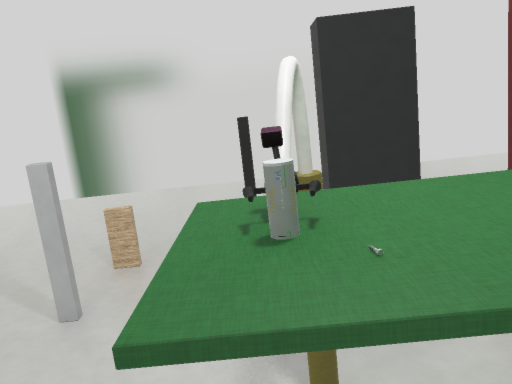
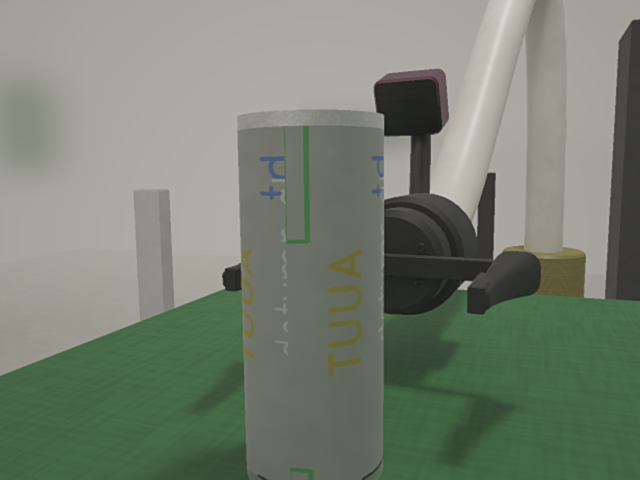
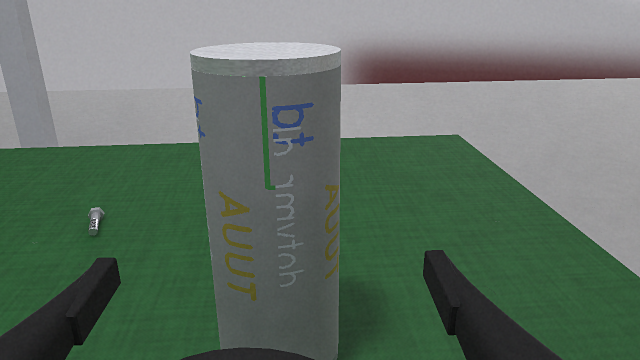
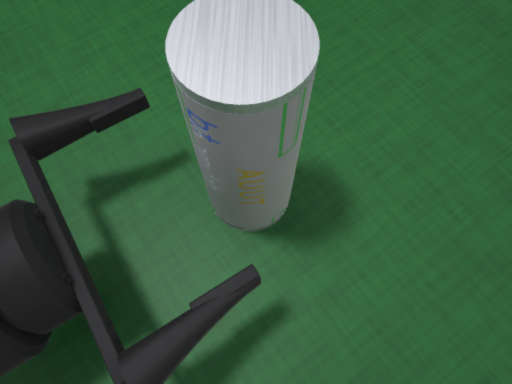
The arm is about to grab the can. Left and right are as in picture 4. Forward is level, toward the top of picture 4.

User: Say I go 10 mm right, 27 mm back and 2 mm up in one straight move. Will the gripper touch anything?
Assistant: No.
